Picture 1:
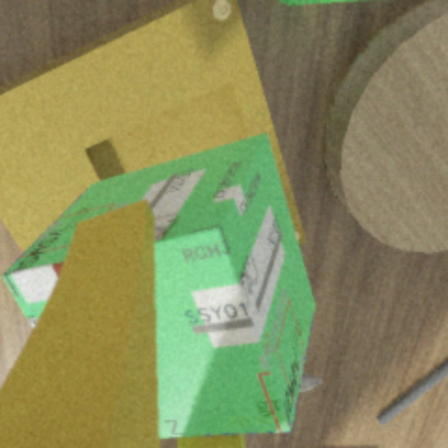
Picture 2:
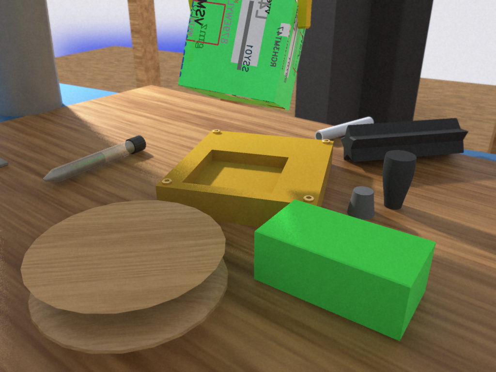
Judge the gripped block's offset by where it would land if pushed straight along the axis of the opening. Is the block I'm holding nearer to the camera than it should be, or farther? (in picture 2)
It's nearer than it should be.

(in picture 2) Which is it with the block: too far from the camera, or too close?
Too close to the camera, 1.4 mm.

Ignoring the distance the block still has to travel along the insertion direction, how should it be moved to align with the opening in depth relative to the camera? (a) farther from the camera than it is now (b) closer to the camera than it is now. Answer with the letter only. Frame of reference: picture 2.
a

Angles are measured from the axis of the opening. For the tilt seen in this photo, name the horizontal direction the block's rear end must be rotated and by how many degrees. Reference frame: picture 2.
Left, 11°

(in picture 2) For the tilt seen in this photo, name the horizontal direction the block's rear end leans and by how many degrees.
Right, 11°

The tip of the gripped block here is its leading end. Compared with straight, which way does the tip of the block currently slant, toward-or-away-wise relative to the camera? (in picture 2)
Toward the camera

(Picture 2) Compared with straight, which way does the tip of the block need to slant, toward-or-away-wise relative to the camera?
Away from the camera

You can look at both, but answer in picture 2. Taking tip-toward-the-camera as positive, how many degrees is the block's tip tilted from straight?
19 degrees
